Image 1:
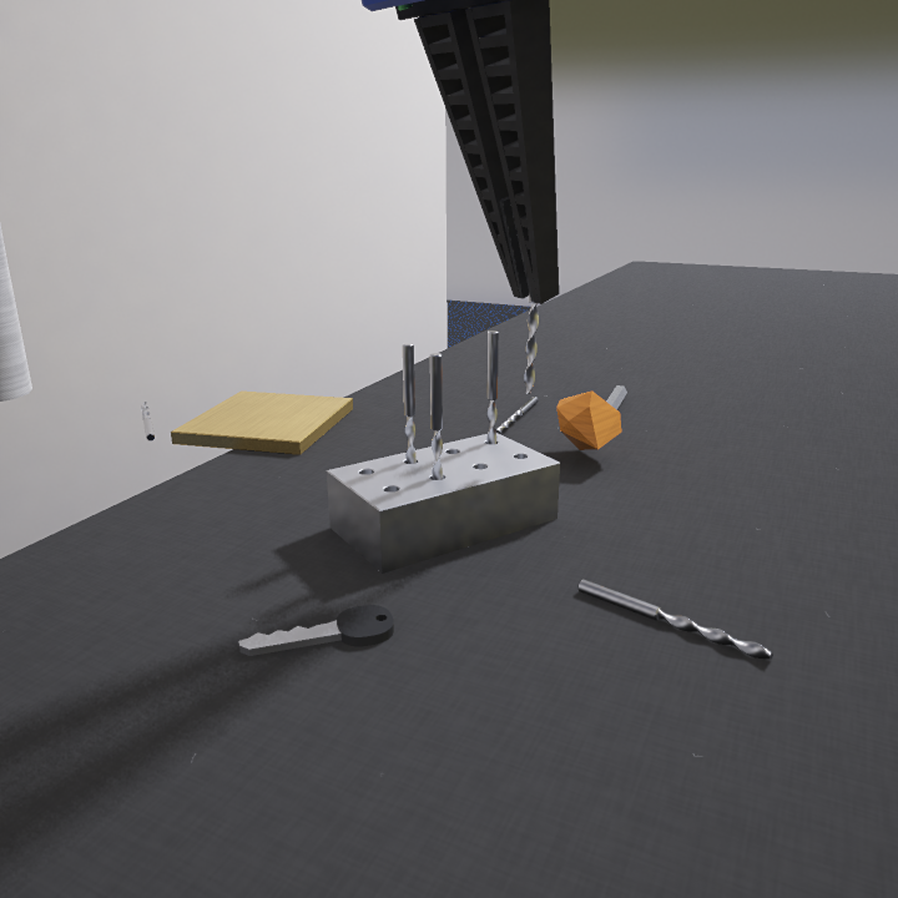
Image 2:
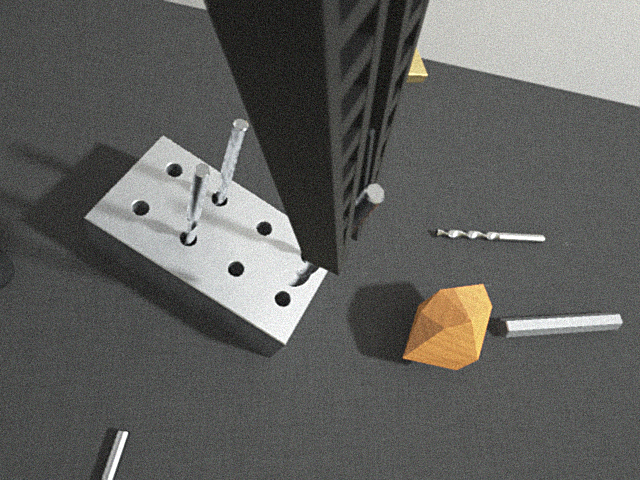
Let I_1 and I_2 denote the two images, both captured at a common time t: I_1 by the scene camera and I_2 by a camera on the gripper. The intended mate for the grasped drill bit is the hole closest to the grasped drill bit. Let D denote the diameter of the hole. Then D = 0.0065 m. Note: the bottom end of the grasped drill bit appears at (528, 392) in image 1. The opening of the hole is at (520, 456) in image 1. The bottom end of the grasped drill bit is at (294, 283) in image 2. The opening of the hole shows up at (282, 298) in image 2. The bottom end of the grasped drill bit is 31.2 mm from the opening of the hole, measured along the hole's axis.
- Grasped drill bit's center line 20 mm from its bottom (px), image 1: (531, 347)
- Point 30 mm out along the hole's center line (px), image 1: (522, 391)
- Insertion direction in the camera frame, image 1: [0.01, 0.94, 0.35]
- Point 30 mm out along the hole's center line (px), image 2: (303, 273)
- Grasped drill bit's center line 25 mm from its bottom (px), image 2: (315, 260)
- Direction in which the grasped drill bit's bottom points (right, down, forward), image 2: [-0.30, 0.36, 0.88]
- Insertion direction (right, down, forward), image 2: [-0.31, 0.39, 0.87]
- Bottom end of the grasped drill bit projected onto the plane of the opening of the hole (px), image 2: (274, 308)
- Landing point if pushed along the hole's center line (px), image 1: (526, 460)
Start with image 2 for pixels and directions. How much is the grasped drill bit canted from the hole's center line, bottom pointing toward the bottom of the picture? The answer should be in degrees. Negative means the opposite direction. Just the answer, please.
-2
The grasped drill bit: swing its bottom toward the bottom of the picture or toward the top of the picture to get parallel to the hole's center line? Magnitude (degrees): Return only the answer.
Down, 2°
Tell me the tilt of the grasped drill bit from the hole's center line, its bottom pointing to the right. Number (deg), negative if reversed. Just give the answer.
1
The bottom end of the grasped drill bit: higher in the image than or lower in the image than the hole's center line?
Lower
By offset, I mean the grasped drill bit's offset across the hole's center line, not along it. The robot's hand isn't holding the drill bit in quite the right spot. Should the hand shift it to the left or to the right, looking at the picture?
It should shift it to the right.
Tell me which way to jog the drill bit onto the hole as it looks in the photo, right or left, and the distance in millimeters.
Right, 3 millimeters
